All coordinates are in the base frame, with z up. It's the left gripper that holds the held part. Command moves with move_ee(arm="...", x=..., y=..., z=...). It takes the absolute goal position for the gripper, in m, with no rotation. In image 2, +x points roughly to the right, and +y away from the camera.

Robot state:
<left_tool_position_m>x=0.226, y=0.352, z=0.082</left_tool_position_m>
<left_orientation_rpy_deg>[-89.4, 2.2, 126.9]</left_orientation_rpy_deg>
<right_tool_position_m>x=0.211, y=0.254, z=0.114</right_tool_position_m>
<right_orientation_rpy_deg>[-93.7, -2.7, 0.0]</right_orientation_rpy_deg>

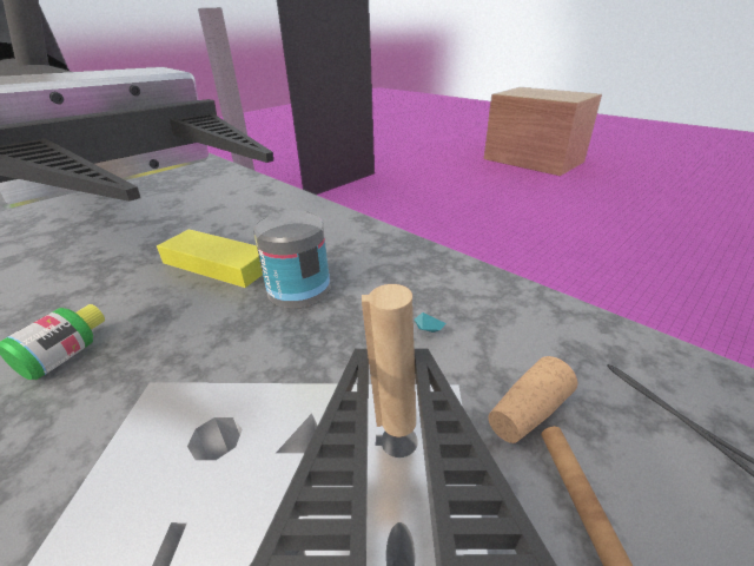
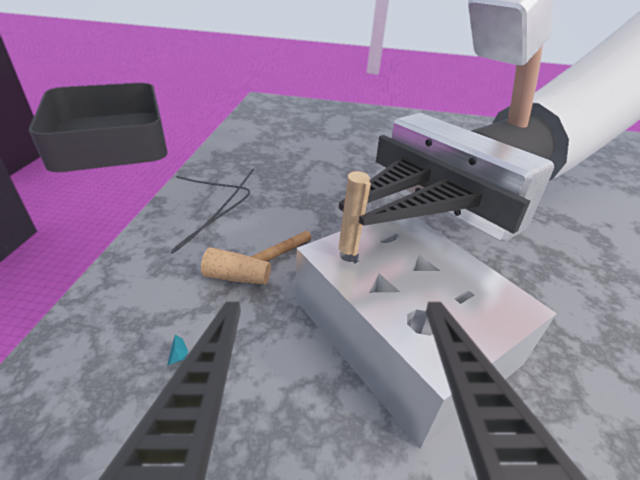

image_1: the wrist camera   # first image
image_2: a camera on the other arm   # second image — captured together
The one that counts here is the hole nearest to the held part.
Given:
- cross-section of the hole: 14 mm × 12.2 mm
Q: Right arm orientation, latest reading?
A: [-93.7, -2.7, 0.0]
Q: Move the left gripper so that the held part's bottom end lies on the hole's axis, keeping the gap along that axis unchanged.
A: move_ee(arm="left", x=0.228, y=0.353, z=0.082)
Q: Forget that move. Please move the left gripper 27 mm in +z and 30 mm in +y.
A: move_ee(arm="left", x=0.226, y=0.382, z=0.109)
